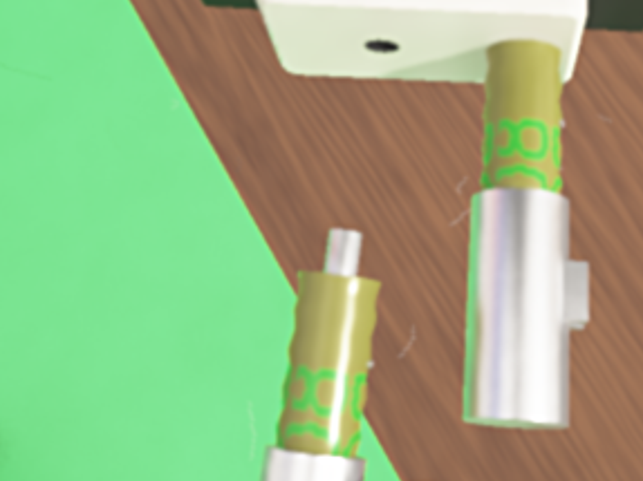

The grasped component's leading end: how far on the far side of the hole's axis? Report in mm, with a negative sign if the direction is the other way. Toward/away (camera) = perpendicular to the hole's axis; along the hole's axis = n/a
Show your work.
Tip at [346, 231], hole at [381, 46]
Gap along the axis ≈ 23.9 mm
Pushed straight in, it lands at [362, 41]
Its miss has a component of 3.2 px closer to the camera
Scale that way ≈ 2.89 px/mm
Offset = 3.2 / 2.89 = 1.1 mm
Final answer: -1.1
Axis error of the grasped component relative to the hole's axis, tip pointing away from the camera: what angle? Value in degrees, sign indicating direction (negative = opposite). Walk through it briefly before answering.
If it were straight, the grasped component would be seen about 78° from end-on
It's seen about 84° from end-on
Its tail end leans 84 - 78 = 6° farther from the camera, so its tip points closer to the camera
Final answer: -6
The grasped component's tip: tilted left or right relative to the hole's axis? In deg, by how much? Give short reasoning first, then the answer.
Tip at [346, 231]
20 mm back along its center line: [320, 413]
If it were straight, that would be at [330, 414]
The difference has a component of 9.9 px left
At about 9.06 px/mm, that's 9.9 / 9.06 = 1.1 mm
Its tail end leans asin(1.1 / 20) = 3° that way, so its tip points right
Final answer: 3 degrees right
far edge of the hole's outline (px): [381, 52]
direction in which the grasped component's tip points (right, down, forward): [0.13, -0.94, 0.32]
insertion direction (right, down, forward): [0.07, -0.90, 0.43]
